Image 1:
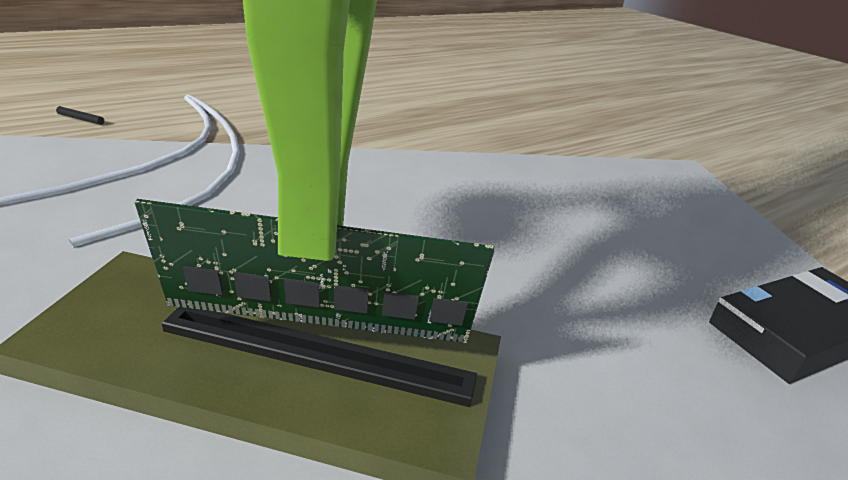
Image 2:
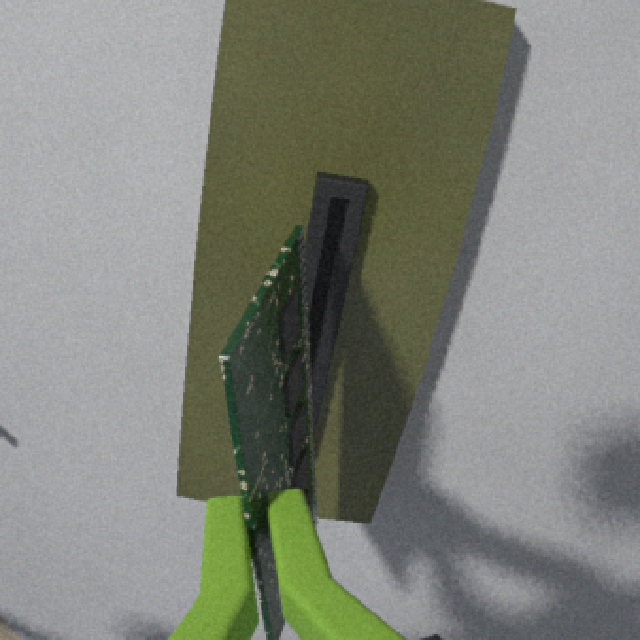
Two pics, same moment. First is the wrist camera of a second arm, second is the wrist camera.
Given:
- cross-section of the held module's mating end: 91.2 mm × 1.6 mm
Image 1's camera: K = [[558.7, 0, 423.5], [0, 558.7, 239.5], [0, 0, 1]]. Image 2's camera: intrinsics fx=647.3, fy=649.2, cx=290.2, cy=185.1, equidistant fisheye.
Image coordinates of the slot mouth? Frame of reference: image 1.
[316, 346]
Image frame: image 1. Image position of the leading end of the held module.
[319, 322]
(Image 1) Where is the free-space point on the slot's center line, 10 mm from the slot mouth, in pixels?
[315, 322]
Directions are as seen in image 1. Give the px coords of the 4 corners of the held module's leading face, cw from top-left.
[177, 302], [459, 338], [459, 342], [175, 306]
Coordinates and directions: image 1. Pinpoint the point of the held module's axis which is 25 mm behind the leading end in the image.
[318, 268]
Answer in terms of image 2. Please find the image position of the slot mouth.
[304, 377]
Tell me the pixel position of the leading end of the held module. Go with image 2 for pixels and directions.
[309, 403]
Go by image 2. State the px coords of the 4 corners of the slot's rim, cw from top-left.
[331, 197], [349, 200], [284, 504], [271, 502]
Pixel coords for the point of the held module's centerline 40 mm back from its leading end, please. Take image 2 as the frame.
[255, 540]
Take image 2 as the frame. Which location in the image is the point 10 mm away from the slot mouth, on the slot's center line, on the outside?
[303, 404]
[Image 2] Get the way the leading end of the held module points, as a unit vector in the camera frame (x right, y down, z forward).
[0.26, -0.39, 0.88]
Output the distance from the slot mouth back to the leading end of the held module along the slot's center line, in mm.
8.7 mm
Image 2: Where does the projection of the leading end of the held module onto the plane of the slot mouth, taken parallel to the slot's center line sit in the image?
[310, 380]
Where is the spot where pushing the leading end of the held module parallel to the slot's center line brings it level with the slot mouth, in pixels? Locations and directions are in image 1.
[319, 344]
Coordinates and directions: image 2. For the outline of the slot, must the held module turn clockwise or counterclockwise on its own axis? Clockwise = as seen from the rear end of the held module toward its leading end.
Clockwise
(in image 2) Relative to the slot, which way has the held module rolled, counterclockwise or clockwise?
Counterclockwise
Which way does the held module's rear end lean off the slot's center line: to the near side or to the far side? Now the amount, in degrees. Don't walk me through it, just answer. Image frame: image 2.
Far side, 4°
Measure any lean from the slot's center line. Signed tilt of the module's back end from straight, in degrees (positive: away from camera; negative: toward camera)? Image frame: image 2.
+4°
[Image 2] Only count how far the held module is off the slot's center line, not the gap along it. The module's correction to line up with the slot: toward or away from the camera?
Toward
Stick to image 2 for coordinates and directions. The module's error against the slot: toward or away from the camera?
Away
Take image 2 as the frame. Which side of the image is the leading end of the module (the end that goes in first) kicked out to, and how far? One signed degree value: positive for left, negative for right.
-12°
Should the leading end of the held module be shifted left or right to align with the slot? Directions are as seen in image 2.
Left
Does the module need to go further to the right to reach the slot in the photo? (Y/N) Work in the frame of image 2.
N
